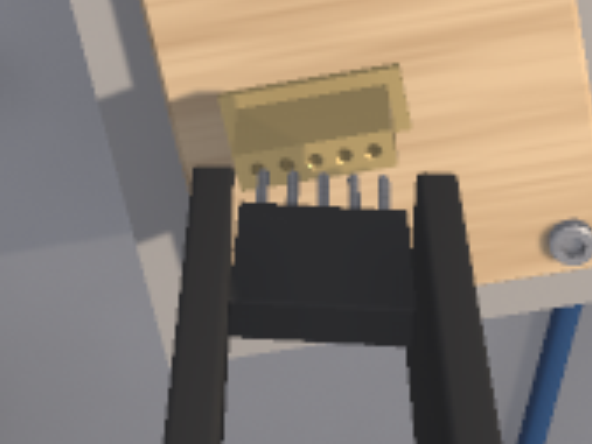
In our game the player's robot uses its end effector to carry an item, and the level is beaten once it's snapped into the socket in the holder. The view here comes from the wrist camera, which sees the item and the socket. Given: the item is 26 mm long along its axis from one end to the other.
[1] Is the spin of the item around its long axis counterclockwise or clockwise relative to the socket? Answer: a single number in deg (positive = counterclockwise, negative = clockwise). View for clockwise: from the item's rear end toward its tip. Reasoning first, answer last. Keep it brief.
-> Across its tip, its midline runs from [258, 173] to [389, 180]
Matched to the socket, that would run from [259, 187] to [388, 167]
So it's rolled about 13° clockwise
Answer: -13

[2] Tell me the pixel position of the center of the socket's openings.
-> [315, 161]

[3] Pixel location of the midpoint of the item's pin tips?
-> [323, 177]

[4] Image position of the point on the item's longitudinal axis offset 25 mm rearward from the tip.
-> [320, 320]

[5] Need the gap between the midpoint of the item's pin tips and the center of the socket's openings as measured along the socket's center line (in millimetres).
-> 2.2 mm

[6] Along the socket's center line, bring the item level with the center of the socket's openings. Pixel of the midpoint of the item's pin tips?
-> [323, 165]

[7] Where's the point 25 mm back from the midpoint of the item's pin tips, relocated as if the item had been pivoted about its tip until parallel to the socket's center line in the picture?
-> [325, 332]

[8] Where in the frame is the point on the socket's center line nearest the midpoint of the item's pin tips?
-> [315, 172]

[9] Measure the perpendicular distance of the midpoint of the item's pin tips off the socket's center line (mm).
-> 1.1 mm
